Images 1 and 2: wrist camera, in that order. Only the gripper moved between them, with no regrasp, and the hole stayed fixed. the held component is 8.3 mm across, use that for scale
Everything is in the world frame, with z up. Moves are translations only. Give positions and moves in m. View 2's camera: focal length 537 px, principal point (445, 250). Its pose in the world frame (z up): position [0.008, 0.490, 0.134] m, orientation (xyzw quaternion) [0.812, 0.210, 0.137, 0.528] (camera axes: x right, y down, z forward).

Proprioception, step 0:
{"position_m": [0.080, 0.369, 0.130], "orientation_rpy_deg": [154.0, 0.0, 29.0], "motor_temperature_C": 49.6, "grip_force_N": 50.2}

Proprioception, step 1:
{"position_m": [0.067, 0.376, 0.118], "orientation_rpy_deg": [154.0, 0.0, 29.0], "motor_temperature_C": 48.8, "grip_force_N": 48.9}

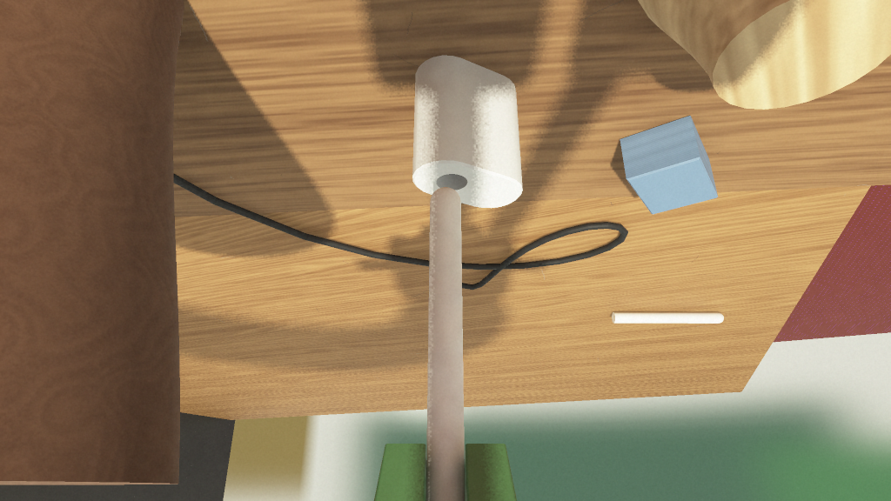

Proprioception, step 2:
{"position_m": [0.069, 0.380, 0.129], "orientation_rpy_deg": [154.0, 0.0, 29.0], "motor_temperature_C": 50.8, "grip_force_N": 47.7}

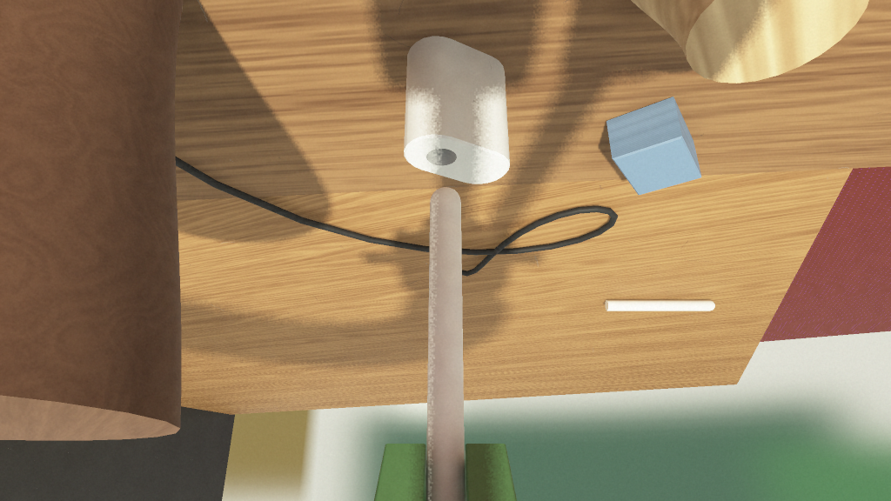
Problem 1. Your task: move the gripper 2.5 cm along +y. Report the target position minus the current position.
[0.000, 0.025, 0.000]
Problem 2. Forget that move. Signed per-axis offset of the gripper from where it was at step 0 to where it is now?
[-0.011, 0.011, -0.001]
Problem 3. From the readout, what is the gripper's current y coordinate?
0.380 m
